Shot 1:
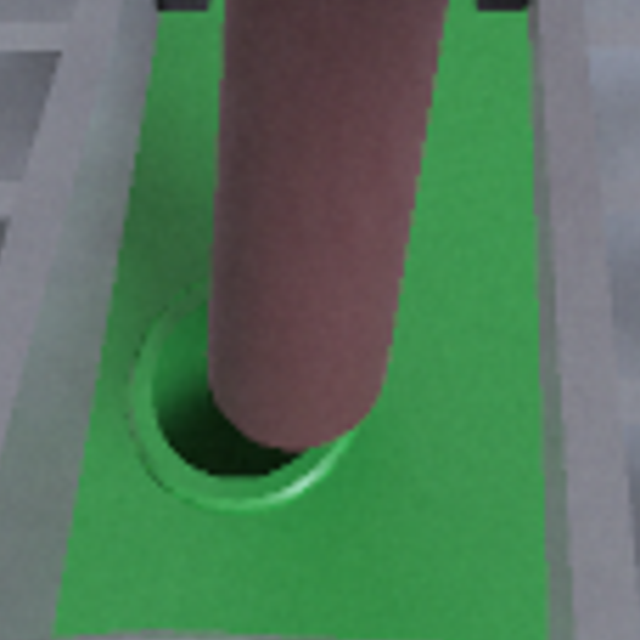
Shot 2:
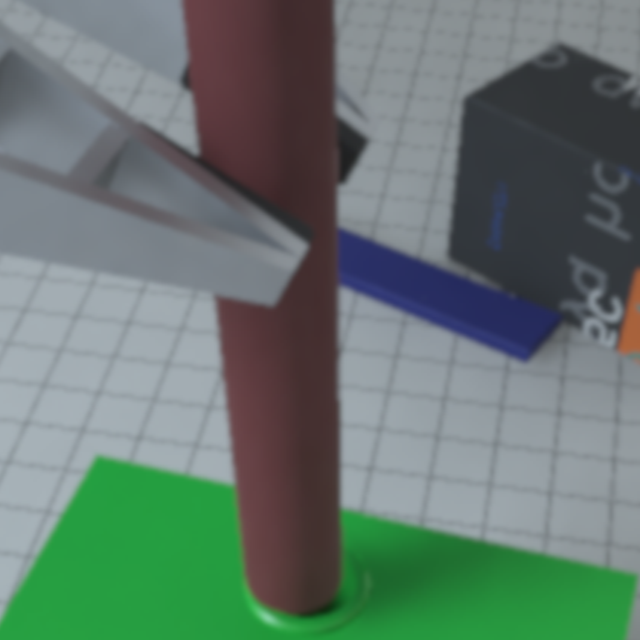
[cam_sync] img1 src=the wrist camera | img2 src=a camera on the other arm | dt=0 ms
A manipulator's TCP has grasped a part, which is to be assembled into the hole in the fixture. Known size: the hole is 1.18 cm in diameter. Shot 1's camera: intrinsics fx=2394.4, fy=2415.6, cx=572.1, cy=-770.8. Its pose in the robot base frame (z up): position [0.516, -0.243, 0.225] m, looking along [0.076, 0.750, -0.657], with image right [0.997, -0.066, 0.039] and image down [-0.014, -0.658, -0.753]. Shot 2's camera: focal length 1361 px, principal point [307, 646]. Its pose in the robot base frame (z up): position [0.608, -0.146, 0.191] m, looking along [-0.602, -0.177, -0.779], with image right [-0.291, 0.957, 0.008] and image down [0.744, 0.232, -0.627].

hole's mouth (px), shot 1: [245, 381]
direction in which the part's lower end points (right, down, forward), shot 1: [-0.12, 0.74, 0.66]
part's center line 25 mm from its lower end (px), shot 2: [284, 428]
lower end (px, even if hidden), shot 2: [294, 579]
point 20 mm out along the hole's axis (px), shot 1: [228, 227]
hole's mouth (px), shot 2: [306, 580]
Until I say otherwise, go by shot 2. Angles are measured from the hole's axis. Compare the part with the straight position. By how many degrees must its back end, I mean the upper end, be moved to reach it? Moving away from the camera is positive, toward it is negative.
+4.3°
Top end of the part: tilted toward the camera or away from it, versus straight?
Toward
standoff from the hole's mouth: 3.7 mm
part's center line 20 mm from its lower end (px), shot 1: [314, 206]
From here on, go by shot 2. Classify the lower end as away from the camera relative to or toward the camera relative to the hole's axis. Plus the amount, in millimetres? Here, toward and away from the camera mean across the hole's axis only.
3.1 mm toward
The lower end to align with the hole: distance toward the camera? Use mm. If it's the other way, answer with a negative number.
-3.1
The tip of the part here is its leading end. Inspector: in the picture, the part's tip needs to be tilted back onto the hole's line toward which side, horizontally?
Left
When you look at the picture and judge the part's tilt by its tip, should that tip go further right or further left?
The tip should go further left.
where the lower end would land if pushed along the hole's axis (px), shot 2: [294, 600]
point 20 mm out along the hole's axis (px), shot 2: [308, 457]
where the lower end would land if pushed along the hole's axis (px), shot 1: [299, 387]
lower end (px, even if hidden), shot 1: [297, 361]
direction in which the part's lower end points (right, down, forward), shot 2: [0.03, 0.57, 0.82]
